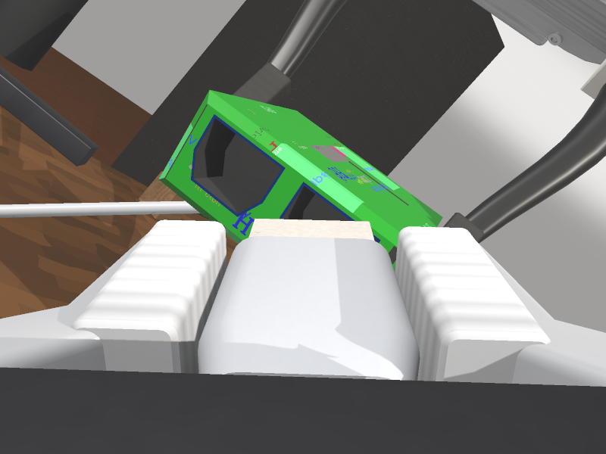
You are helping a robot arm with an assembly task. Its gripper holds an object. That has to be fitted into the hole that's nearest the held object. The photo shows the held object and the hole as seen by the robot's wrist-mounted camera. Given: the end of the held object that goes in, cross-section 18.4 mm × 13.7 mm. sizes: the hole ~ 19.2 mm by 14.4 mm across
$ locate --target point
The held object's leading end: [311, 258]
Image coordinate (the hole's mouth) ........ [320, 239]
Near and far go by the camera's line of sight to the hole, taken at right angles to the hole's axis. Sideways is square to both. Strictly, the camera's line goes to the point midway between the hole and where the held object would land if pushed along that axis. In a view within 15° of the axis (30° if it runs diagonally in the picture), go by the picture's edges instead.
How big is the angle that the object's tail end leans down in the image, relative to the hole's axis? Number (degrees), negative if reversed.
20

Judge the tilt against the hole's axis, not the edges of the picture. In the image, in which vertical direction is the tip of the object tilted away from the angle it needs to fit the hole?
Up

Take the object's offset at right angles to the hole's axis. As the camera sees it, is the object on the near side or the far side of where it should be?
the near side

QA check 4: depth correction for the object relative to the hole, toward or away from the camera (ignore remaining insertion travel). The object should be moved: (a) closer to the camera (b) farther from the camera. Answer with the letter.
b

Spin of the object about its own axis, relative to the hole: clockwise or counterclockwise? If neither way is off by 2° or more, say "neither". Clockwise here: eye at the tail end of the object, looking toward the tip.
Counterclockwise

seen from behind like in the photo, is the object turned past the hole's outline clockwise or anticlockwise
anticlockwise

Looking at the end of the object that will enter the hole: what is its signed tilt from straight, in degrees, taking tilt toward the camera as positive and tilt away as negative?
-8°

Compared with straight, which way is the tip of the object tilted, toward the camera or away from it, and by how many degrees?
Away from the camera, 8°
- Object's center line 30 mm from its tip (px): [308, 366]
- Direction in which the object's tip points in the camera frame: [0.03, -0.35, 0.94]
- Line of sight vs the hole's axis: 19°
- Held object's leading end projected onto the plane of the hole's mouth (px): [345, 236]
